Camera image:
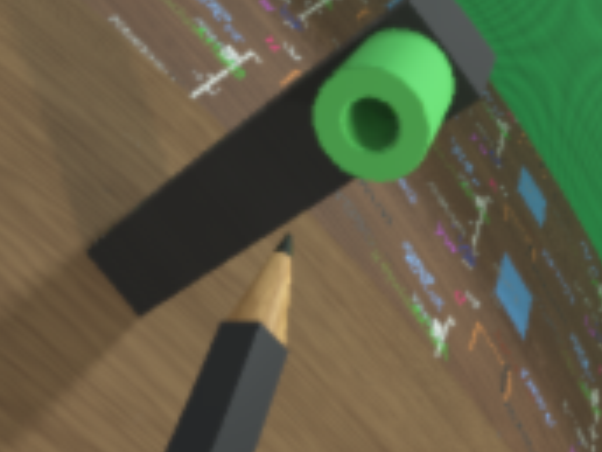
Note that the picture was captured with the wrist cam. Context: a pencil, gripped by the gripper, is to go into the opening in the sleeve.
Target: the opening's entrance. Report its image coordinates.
x=370, y=125

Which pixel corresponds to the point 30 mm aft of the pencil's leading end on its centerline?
x=240, y=370

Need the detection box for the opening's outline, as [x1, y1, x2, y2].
[343, 98, 397, 151]

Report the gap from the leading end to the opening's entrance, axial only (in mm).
65 mm

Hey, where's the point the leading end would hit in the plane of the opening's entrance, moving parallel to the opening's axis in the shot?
x=380, y=109

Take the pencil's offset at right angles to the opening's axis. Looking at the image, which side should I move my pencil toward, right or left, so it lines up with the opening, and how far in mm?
Left, 1 mm

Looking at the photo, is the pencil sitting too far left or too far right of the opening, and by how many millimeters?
Too far right, 1 mm

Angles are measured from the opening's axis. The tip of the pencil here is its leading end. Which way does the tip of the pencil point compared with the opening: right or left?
Left

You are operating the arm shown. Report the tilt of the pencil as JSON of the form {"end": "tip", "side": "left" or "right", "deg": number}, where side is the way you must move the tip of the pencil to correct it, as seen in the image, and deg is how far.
{"end": "tip", "side": "right", "deg": 9}

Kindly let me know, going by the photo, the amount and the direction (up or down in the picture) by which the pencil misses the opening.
Up, 4 mm

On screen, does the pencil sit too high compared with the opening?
Yes

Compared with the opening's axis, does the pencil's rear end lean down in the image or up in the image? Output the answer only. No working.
down

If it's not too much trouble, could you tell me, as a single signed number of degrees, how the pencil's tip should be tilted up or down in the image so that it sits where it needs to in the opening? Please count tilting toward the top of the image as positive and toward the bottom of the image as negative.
-6°
